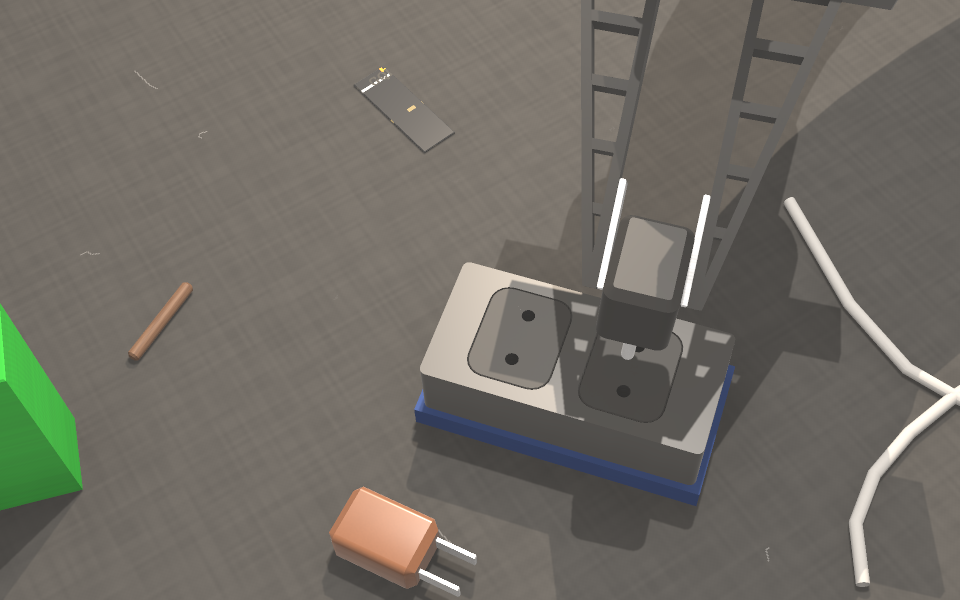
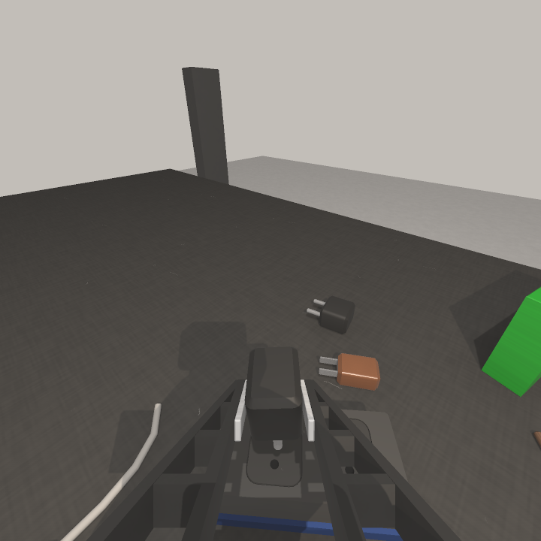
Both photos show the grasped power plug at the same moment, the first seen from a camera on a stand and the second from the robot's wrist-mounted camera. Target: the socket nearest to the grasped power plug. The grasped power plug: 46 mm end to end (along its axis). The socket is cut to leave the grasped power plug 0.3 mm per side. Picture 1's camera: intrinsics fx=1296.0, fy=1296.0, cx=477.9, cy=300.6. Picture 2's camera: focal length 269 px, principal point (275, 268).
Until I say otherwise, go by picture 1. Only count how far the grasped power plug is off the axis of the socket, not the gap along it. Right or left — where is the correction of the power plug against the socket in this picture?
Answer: Right

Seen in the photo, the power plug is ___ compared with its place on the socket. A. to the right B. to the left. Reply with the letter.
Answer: B

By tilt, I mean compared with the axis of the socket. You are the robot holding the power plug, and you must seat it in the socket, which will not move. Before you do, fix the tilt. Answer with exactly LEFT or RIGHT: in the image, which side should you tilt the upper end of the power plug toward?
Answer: LEFT

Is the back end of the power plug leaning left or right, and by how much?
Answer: Right, 3°

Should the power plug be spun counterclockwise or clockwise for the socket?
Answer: Clockwise

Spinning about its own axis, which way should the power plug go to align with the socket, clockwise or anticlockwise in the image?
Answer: It should go clockwise.

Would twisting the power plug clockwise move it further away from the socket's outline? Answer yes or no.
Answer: No

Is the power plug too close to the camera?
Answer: No.

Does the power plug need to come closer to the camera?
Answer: Yes.

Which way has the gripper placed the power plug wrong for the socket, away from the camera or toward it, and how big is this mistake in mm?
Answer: Away from the camera, 1.6 mm.
